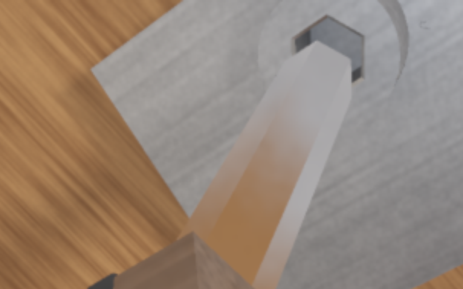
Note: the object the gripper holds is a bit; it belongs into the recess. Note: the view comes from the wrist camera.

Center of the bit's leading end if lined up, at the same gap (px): (309, 82)
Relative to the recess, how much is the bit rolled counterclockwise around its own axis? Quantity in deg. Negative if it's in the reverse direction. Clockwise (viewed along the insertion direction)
0
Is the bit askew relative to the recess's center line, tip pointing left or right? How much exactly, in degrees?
2 deg left
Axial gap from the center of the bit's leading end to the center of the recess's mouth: 10 mm
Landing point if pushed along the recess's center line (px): (336, 55)
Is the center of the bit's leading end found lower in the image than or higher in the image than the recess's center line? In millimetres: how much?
0 mm
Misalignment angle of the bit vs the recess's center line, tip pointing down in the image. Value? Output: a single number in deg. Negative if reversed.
-3
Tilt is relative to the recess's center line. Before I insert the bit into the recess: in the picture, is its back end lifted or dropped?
Dropped
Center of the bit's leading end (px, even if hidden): (318, 78)
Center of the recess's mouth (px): (327, 59)
